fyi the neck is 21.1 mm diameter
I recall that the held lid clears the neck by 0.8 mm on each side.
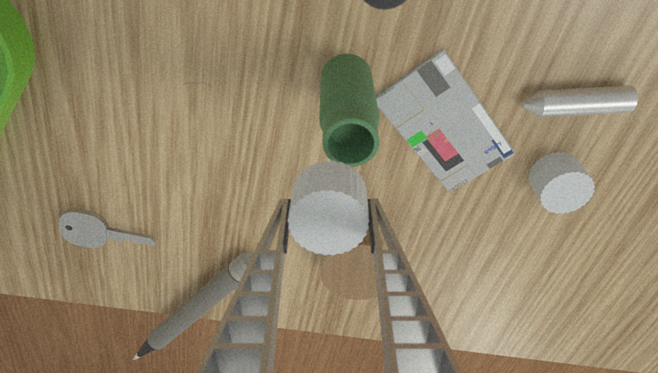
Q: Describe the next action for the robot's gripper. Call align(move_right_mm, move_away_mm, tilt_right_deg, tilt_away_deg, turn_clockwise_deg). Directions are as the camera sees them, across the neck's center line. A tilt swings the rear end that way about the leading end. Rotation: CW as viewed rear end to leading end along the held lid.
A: align(8.2, -9.8, 2, 4, 0)
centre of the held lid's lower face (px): (329, 192)
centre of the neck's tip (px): (350, 144)
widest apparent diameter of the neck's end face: 55 px
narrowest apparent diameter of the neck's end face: 47 px
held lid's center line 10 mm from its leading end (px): (329, 209)
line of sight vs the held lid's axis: 33°
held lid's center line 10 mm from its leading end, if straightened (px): (329, 210)
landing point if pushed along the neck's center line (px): (329, 167)
